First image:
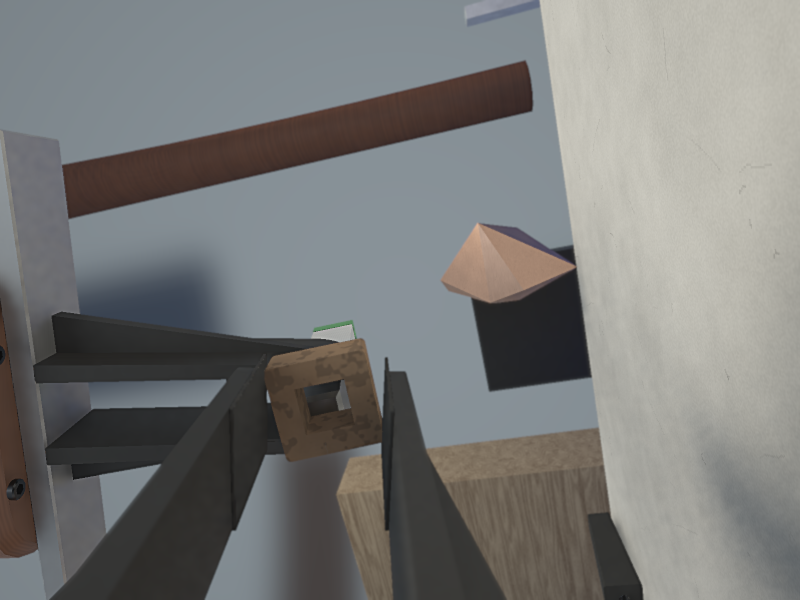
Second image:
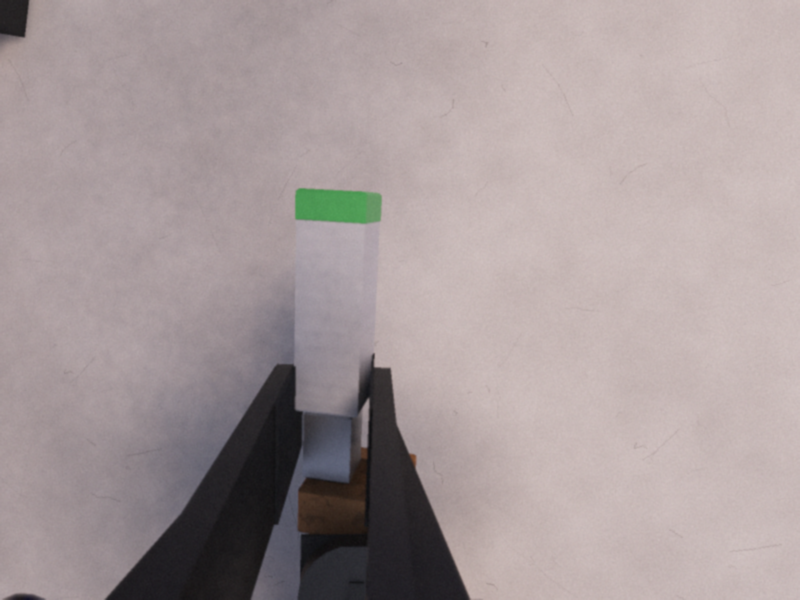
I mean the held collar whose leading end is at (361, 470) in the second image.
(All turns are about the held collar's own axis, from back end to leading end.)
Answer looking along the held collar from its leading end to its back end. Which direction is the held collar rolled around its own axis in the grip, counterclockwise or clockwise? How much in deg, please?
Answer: Clockwise, 13.9°
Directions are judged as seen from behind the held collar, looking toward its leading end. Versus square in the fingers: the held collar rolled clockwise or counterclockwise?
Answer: Counterclockwise
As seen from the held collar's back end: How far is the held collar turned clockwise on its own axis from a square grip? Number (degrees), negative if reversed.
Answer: -13.9
